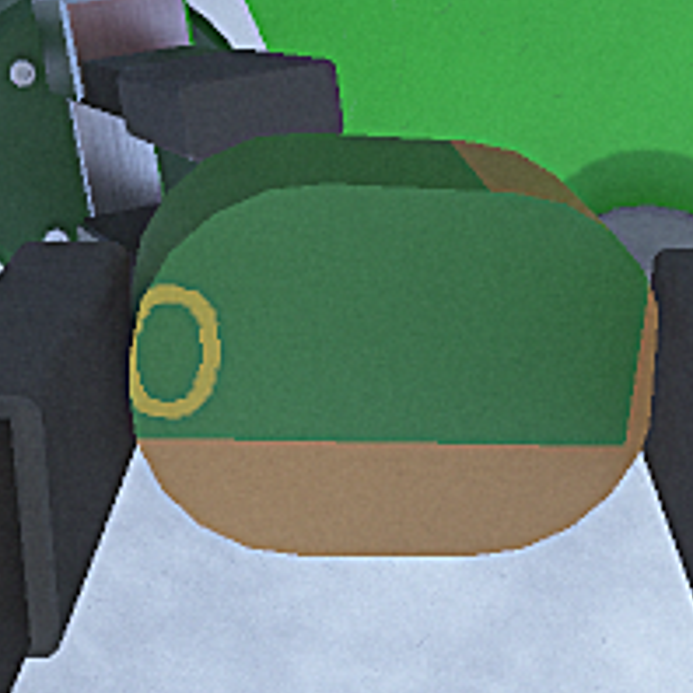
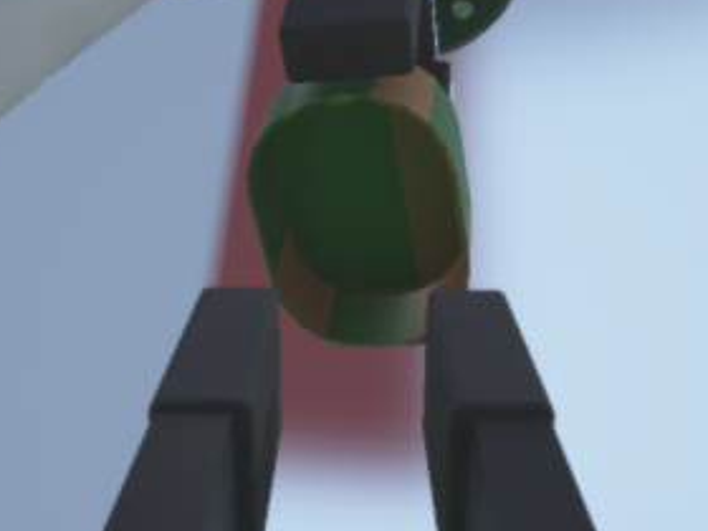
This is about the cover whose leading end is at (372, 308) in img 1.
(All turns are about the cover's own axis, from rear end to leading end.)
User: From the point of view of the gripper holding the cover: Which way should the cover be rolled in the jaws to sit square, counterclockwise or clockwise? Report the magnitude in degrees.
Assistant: counterclockwise, 4 degrees
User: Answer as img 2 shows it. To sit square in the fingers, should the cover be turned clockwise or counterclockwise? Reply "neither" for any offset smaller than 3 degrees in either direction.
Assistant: clockwise
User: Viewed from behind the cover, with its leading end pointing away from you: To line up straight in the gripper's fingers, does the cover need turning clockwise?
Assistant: no
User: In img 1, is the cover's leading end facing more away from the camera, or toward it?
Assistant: away
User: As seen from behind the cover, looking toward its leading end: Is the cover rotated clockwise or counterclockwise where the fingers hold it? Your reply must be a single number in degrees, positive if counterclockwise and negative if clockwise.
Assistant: -4
